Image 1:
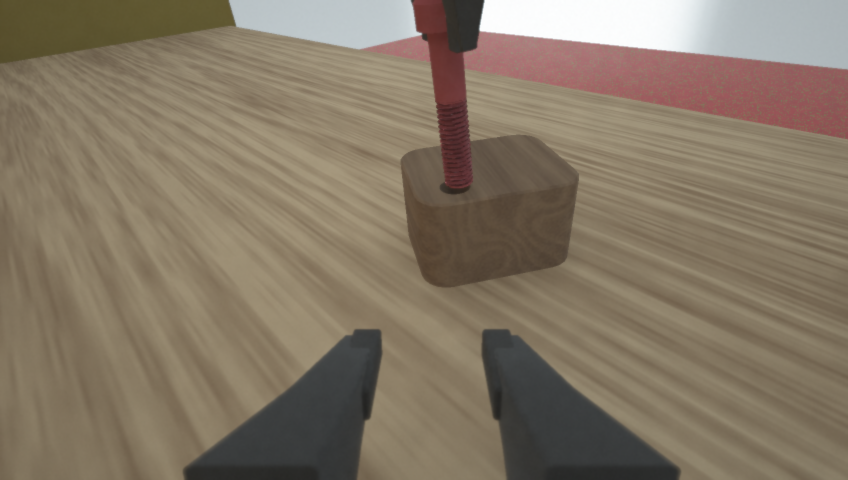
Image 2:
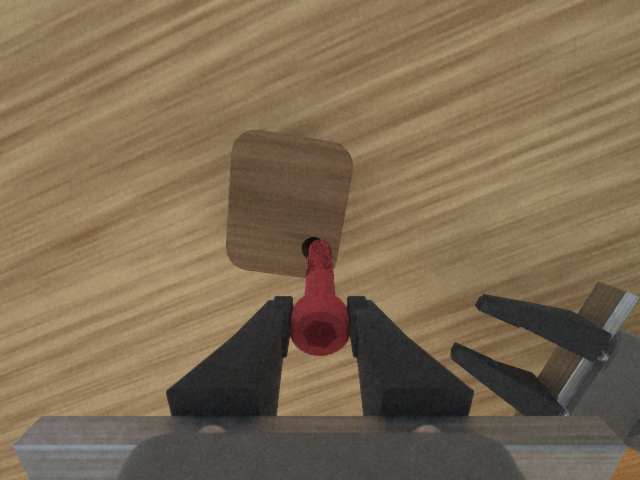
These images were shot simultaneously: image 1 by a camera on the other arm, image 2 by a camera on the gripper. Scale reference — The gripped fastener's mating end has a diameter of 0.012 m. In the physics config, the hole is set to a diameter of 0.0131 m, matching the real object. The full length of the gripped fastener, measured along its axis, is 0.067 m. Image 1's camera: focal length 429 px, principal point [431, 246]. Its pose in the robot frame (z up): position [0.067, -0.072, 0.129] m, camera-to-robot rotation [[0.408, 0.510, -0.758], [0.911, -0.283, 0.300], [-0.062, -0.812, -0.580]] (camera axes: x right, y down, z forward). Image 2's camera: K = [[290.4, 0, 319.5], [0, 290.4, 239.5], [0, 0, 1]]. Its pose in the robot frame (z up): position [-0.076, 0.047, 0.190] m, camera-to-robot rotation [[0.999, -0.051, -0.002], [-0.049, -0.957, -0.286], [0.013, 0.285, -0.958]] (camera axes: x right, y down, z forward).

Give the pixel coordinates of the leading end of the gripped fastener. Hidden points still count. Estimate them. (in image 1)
[459, 181]

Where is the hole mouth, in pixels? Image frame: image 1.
[454, 186]

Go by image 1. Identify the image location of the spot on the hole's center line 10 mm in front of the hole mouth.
[454, 165]

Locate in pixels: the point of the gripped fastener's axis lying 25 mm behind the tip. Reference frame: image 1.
[453, 123]

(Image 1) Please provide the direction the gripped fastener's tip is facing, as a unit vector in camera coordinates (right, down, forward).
[0.13, 0.80, 0.59]

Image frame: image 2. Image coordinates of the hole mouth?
[313, 248]

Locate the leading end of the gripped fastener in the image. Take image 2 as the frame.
[319, 249]

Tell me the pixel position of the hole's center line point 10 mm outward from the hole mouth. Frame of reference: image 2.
[313, 255]

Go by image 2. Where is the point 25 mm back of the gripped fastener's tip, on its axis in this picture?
[319, 271]

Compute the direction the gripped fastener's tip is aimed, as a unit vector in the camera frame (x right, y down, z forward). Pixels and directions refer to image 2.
[0.00, -0.35, 0.94]

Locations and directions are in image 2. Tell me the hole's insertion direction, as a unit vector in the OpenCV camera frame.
[-0.01, -0.29, 0.96]

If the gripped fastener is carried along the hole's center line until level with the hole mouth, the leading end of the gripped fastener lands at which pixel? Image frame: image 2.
[319, 247]

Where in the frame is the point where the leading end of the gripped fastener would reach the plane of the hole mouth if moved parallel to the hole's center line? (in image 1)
[459, 189]

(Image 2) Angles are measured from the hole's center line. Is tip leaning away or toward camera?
toward

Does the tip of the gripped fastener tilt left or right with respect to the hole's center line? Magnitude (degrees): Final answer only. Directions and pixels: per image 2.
1° right

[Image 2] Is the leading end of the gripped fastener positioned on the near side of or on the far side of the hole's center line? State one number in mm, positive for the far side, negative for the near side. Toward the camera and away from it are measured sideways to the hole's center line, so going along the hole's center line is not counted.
-0.6
